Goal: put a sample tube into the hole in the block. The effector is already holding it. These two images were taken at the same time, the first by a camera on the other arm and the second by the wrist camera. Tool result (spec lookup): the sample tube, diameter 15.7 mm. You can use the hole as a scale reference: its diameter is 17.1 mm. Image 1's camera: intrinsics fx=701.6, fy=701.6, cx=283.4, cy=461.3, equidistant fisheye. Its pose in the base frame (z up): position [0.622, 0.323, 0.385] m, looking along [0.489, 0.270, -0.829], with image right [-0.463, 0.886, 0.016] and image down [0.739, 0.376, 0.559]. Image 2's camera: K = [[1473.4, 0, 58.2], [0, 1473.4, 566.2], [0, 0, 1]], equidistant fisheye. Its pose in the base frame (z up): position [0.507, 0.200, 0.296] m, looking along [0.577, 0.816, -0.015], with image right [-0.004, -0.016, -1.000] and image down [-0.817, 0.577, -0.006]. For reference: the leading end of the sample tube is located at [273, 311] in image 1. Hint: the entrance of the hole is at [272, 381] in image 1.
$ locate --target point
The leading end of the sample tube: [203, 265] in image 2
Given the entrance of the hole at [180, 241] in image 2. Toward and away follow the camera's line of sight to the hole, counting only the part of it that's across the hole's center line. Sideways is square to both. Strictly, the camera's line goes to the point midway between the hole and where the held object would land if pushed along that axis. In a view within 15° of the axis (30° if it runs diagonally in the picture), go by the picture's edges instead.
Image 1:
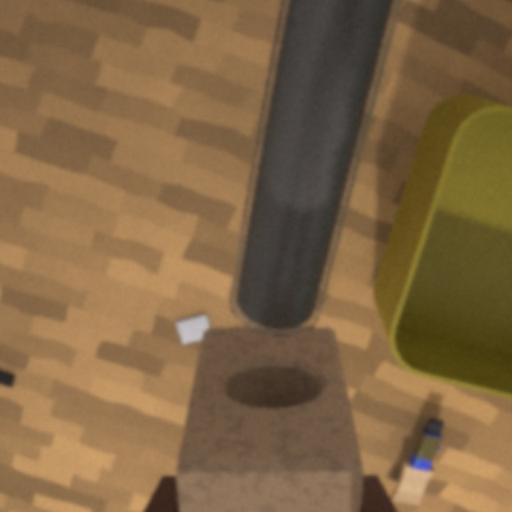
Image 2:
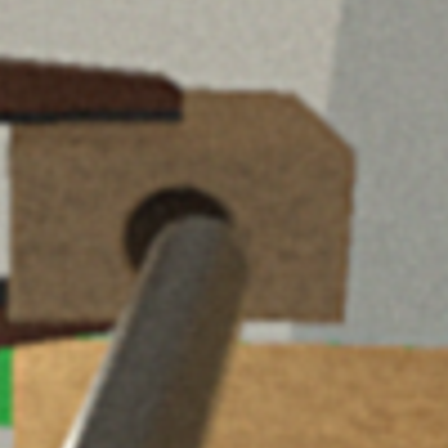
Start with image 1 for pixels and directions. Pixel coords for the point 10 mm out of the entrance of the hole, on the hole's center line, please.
[272, 329]
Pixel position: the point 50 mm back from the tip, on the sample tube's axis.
[335, 25]
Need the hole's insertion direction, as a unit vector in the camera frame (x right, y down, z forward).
[-0.01, 0.83, 0.56]
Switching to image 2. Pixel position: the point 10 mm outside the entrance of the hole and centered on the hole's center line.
[186, 259]
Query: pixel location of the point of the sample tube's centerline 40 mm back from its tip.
[154, 403]
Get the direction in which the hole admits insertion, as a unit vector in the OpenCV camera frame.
[-0.01, -0.46, 0.89]
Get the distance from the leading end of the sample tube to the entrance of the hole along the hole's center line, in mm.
12.4 mm
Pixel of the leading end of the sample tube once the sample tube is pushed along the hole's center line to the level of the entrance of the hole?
[195, 242]
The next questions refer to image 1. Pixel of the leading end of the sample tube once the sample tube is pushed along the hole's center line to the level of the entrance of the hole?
[273, 375]
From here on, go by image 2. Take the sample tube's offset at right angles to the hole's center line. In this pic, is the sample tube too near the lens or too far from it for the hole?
Too far
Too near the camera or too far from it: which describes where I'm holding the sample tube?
Too far from it.
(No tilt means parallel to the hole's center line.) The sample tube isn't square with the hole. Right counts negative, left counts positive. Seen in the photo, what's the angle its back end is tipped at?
17°
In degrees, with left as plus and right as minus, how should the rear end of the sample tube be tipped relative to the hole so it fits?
-17°
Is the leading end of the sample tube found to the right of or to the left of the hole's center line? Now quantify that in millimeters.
right, 2.0 mm
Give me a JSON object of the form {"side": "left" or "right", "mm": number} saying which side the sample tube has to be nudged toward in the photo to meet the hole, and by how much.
{"side": "left", "mm": 2.0}
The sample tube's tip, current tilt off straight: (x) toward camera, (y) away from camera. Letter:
x
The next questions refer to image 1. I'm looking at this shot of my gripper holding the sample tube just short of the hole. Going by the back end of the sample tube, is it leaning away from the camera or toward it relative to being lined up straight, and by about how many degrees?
Toward the camera, 14°
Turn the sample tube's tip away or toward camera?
toward
